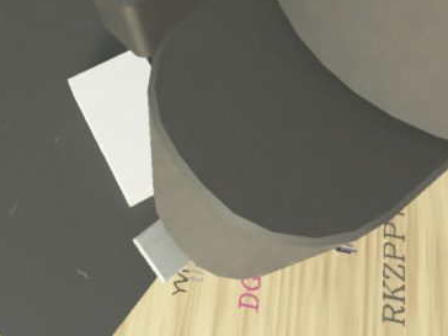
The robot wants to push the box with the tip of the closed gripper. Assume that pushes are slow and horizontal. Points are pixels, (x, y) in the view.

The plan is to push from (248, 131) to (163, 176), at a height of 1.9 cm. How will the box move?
It slides, and turns clockwise by about 30° (seen from above).
